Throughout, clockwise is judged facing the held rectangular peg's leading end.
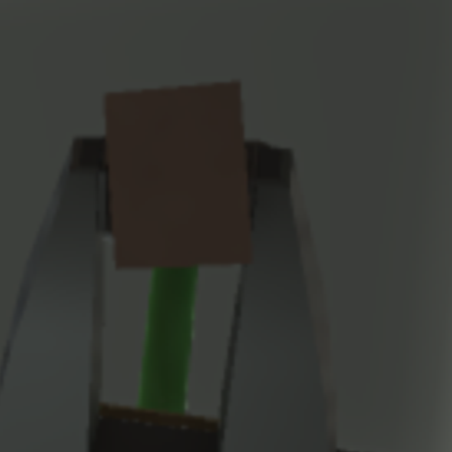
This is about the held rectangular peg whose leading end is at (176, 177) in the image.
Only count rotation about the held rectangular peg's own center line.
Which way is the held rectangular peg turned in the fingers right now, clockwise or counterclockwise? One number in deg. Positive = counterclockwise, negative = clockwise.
9
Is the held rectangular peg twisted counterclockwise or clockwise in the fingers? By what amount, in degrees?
9° counterclockwise
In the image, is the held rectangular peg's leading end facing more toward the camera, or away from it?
Toward
